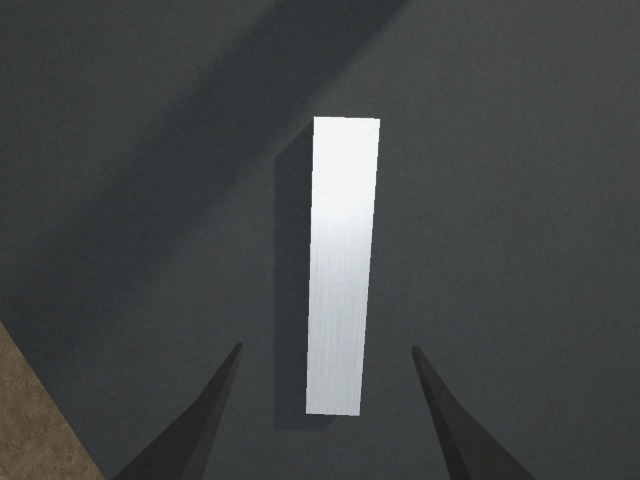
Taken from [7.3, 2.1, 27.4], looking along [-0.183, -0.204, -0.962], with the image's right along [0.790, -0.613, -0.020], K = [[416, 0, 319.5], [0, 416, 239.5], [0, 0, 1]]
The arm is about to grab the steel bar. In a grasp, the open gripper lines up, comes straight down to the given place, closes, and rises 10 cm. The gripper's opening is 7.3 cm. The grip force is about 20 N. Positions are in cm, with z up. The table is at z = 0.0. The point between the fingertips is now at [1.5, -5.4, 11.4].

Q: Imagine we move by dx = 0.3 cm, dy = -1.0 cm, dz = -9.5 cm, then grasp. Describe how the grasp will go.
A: It's held firmly, and lifts cleanly.
